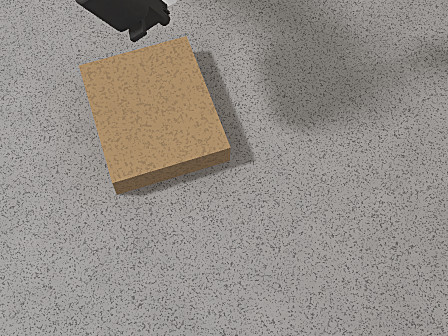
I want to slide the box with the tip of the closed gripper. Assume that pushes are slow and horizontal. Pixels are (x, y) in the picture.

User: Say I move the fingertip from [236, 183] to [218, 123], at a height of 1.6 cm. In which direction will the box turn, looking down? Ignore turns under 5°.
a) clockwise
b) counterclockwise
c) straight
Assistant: b
